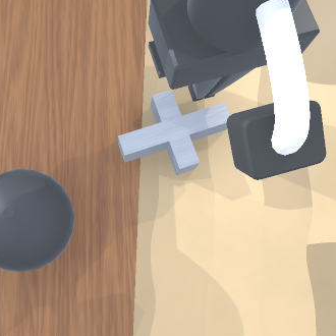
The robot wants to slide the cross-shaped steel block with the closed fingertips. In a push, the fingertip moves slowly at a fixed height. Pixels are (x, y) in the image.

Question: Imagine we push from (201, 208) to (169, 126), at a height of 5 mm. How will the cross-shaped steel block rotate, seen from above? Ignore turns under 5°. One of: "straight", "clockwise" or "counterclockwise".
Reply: straight
